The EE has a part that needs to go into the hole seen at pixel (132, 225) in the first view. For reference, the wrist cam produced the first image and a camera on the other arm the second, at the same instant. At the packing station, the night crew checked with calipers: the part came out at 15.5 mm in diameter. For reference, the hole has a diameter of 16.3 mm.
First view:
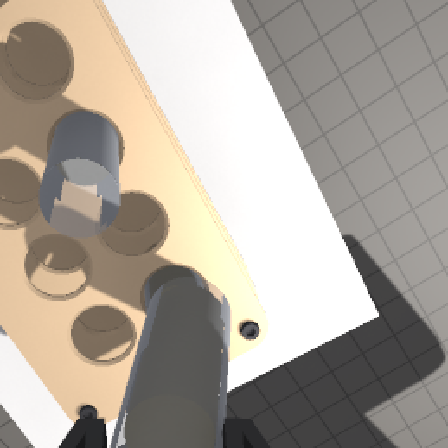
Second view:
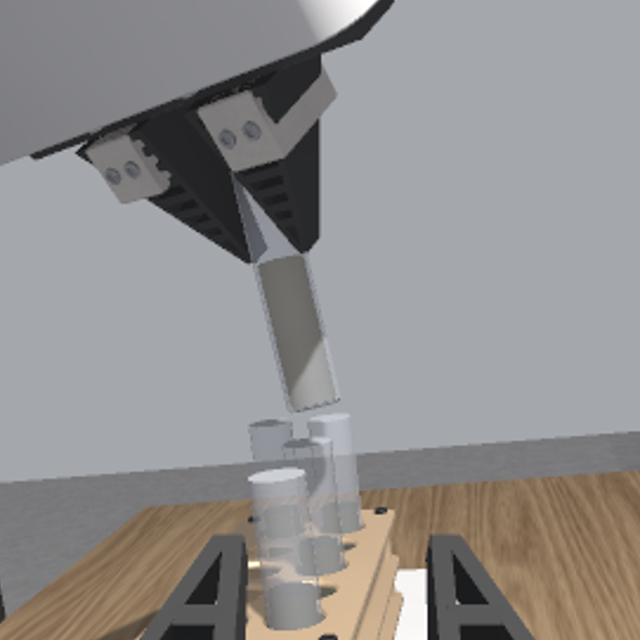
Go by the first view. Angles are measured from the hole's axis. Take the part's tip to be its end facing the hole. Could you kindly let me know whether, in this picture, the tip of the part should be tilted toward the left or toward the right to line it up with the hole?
The tip should be tilted toward the left.

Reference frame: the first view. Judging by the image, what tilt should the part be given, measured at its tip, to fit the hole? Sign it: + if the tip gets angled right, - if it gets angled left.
-9°

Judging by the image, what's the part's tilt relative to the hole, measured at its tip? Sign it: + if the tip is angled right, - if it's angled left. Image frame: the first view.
9°

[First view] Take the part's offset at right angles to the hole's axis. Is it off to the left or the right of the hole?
right

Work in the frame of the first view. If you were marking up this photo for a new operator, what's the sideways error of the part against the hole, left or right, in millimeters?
Right, 9.6 mm

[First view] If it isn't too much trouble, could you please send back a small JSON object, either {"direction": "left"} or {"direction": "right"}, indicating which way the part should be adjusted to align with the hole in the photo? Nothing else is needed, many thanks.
{"direction": "left"}
